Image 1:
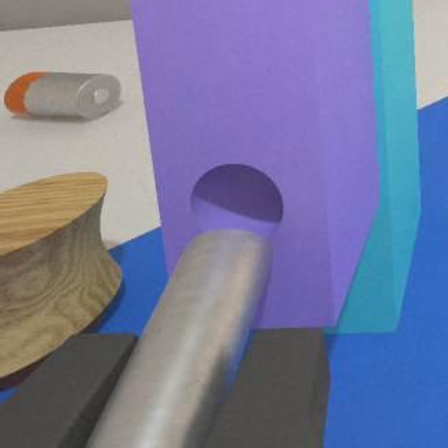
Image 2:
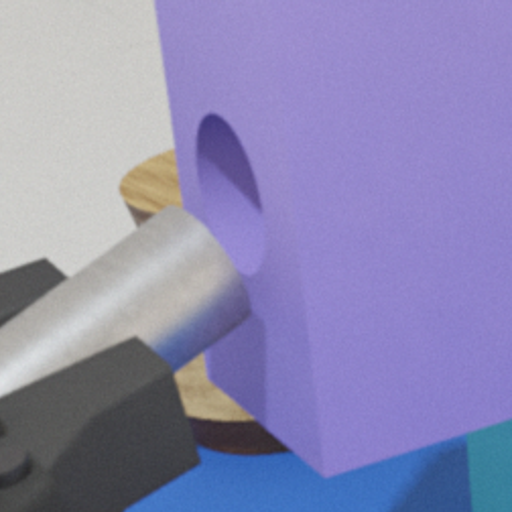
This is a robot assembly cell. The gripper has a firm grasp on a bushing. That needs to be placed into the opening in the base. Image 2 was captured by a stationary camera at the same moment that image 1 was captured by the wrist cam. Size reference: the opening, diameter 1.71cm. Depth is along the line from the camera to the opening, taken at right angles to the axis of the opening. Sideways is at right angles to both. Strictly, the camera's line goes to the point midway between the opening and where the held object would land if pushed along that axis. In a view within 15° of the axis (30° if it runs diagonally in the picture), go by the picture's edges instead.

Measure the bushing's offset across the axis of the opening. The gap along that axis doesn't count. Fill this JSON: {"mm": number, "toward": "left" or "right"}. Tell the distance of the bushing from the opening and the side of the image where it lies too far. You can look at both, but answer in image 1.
{"mm": 4, "toward": "right"}

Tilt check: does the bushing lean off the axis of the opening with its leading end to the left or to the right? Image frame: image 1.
Left

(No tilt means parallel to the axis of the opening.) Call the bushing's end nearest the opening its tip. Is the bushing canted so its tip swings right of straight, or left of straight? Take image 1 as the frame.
Left

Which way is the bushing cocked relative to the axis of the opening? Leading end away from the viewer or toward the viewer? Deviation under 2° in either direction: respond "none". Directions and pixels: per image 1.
Toward

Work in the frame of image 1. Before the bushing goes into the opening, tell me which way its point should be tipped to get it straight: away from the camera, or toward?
Away

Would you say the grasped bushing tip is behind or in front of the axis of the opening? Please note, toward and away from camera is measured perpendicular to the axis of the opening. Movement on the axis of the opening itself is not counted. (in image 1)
Behind

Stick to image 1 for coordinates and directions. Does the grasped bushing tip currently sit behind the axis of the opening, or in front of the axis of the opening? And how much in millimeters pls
Behind, 5 mm
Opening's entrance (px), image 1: [237, 206]
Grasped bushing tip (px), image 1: [230, 253]
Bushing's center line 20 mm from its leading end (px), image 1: [164, 416]
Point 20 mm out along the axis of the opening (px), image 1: [146, 315]
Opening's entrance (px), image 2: [229, 194]
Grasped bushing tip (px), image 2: [207, 263]
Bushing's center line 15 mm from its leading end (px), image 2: [95, 346]
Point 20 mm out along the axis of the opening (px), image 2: [49, 243]
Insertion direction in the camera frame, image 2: [0.91, -0.29, 0.28]
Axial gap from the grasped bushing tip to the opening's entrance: 4 mm
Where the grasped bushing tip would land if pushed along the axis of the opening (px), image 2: [238, 254]
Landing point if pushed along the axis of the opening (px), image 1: [242, 237]

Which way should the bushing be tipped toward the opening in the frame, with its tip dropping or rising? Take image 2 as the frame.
dropping

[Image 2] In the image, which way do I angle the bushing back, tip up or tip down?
Tip down
